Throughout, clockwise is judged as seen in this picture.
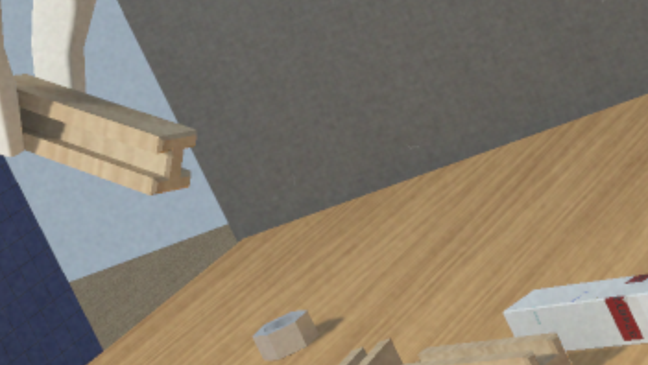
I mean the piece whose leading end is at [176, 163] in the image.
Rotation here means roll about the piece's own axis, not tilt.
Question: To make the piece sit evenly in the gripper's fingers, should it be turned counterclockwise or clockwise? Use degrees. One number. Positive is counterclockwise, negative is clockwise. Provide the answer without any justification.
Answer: 17
